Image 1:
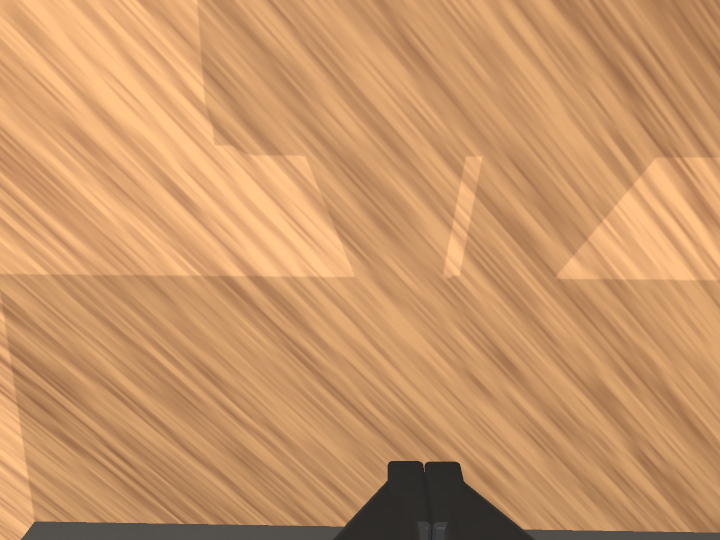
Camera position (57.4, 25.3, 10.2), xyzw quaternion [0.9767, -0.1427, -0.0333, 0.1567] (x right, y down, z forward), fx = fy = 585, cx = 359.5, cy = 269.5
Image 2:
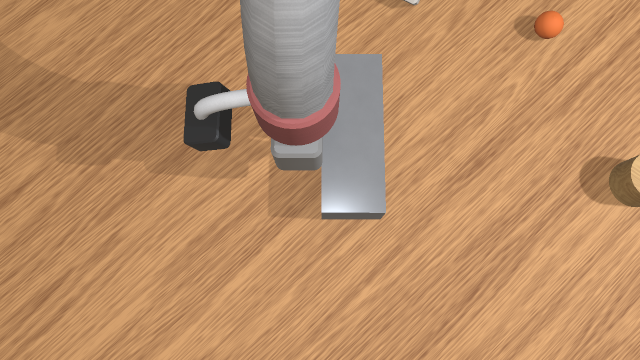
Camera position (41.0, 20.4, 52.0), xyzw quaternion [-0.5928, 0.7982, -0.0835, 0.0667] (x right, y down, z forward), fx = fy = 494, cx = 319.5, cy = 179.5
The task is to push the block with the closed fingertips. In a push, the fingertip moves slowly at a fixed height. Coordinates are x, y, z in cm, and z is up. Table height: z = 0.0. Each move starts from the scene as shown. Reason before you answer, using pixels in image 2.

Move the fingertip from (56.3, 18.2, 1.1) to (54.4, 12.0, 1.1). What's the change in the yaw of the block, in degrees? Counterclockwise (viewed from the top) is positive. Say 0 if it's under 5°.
Center of mass: (351, 137)
Path: (301, 141) to (362, 141)
The line of the push goes through the center of mass.
That leaves almost no lever to turn it.
Answer: 0

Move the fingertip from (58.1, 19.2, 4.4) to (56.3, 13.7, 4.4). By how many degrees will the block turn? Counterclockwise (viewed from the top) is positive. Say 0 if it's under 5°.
Center of mass: (351, 137)
Path: (286, 118) to (343, 119)
Looking along the push, its line passes 1.3 cm left of the center of mass.
Pushing on the left turns it clockwise.
Answer: -8

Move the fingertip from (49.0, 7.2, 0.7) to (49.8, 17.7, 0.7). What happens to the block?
Center of mass: (351, 137)
Path: (420, 176) to (324, 197)
Looking along the push, its line passes 5.3 cm left of the center of mass.
Pushing on the left turns it clockwise.
Answer: It slides, and turns clockwise by about 40° (seen from above).
